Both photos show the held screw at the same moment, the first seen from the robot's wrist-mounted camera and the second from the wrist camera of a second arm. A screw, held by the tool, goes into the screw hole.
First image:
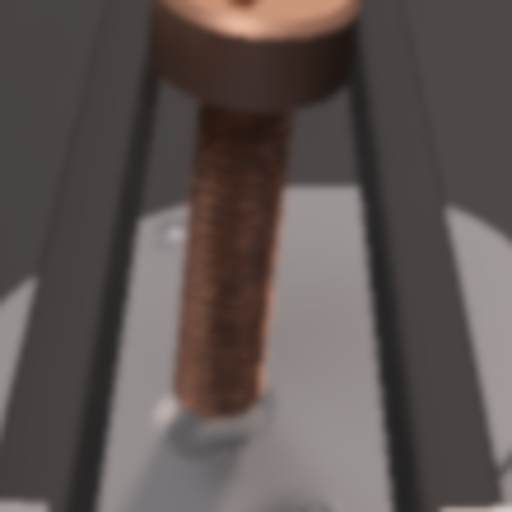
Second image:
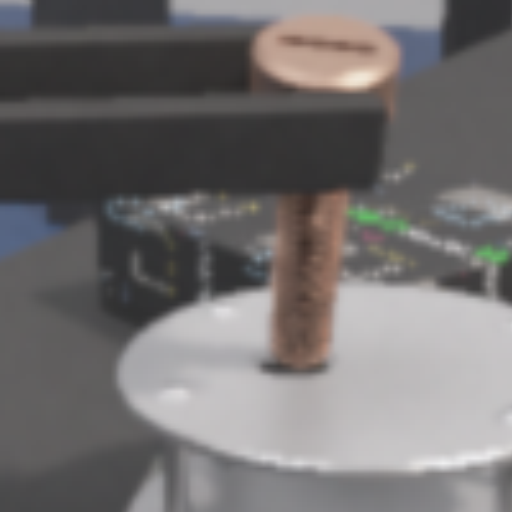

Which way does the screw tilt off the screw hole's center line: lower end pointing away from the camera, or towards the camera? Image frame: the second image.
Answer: away
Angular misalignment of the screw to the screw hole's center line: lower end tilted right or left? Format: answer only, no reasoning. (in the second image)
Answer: left
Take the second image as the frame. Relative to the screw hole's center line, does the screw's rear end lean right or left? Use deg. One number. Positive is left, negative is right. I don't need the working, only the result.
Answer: -3.4
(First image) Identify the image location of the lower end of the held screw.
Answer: [216, 394]
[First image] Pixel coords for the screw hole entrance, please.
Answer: [214, 415]
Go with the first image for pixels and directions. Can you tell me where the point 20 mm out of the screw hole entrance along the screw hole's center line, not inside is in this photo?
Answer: [180, 294]
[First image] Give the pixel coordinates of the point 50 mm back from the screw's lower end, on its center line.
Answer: [252, 52]
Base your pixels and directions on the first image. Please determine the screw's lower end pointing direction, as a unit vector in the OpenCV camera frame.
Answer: [-0.09, 0.92, 0.37]
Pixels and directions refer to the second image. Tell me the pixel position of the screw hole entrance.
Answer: [293, 359]
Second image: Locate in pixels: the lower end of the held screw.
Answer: [299, 347]
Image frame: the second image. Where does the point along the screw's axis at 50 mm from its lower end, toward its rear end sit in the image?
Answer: [322, 97]
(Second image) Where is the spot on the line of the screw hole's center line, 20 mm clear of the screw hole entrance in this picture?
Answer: [294, 255]
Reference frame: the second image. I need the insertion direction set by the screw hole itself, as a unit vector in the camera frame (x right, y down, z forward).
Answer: [0.03, 0.88, 0.48]
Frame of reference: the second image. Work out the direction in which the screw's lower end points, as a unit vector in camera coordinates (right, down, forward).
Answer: [-0.01, 0.70, 0.71]
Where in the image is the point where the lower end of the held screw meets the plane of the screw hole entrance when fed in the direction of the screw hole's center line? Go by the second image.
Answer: [299, 360]
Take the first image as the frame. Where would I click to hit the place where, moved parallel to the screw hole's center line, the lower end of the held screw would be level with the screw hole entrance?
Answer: [220, 409]
